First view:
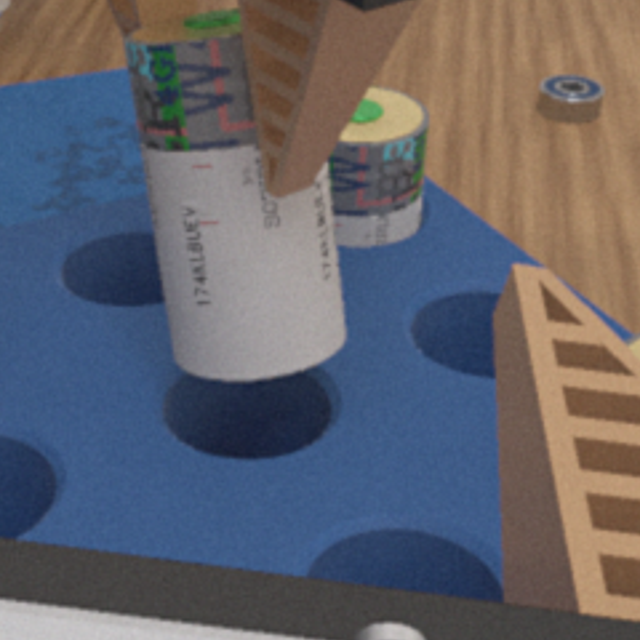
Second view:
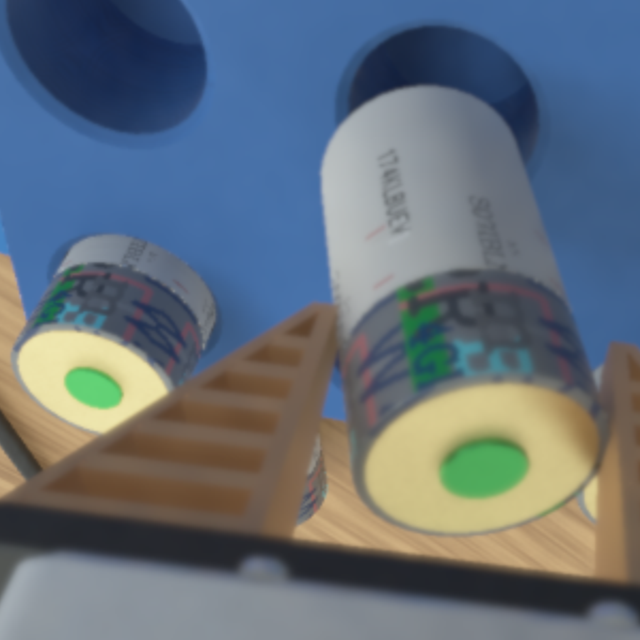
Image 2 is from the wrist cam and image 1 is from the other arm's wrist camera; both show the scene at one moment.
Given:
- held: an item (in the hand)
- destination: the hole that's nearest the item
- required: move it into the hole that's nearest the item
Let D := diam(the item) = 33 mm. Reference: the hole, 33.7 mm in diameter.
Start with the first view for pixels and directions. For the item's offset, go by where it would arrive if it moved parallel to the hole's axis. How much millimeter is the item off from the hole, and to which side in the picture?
2 mm to the right
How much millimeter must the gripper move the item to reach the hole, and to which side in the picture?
2 mm to the left
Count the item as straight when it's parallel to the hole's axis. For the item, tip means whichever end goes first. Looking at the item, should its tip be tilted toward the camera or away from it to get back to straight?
away
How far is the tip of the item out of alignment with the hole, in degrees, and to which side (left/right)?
8 degrees, right
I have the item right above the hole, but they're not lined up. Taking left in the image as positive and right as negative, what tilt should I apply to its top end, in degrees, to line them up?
-8°
